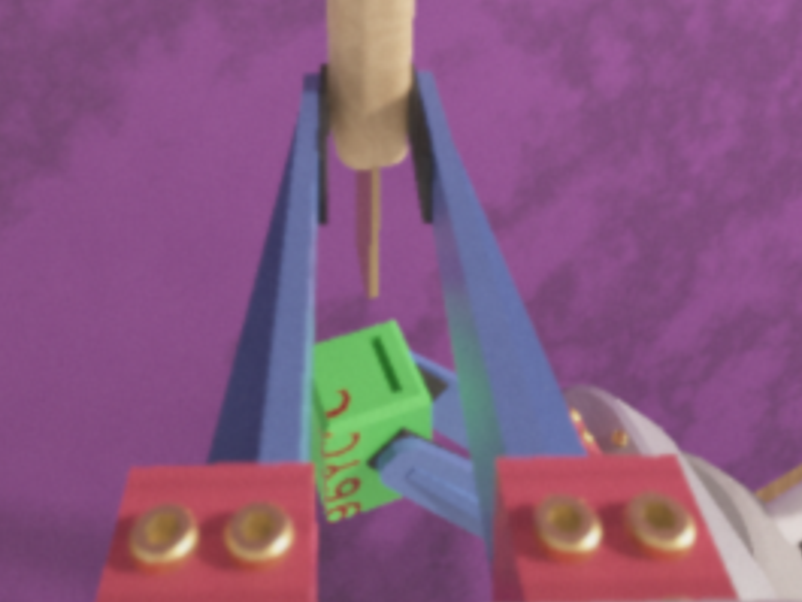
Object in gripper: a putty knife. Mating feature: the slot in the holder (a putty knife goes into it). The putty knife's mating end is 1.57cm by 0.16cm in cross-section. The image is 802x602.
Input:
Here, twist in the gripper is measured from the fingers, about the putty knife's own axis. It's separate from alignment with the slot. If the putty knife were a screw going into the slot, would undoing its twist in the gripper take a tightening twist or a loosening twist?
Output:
It would take a tightening twist of 12 degrees.
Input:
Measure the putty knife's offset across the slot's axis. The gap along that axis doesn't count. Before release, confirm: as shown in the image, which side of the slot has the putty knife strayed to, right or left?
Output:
Left
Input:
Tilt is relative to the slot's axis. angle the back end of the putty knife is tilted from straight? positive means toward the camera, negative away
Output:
+5°
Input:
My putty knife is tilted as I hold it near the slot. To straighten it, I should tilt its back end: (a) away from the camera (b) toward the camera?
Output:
a
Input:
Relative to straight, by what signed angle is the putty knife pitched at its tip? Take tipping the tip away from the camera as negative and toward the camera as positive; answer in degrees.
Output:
-5°
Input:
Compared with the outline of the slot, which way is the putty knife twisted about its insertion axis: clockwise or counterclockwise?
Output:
It's twisted clockwise.
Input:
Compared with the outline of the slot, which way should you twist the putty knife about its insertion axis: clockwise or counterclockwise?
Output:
Twist it counterclockwise.
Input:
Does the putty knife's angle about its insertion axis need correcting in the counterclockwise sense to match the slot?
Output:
Yes.
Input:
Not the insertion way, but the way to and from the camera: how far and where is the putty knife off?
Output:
1.8 mm too close to the camera
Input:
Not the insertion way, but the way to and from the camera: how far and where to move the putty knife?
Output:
1.8 mm farther from the camera
